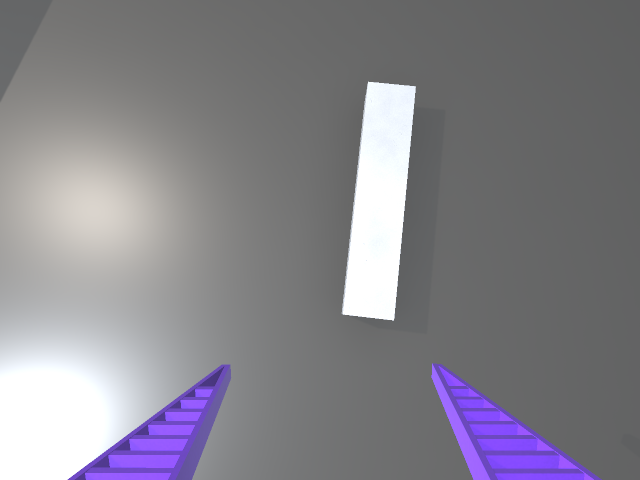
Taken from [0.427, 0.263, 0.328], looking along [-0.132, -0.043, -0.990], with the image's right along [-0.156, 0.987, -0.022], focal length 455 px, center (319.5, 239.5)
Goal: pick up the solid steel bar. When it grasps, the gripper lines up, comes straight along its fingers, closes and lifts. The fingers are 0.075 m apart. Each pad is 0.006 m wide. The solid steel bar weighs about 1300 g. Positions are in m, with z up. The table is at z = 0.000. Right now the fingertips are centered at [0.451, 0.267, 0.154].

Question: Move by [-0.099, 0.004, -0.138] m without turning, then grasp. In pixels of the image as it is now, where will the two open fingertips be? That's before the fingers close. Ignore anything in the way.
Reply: [305, 199] and [412, 198]

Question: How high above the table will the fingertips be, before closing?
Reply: 0.015 m

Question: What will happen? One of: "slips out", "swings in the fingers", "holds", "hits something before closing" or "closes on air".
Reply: holds

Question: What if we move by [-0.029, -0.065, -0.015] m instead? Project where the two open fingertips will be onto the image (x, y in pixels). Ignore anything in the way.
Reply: [100, 269] and [277, 268]

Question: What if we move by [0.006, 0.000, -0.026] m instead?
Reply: [241, 376] and [416, 376]

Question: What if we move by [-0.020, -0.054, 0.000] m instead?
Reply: [103, 296] and [297, 294]

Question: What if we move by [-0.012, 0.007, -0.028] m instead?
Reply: [264, 336] and [436, 335]
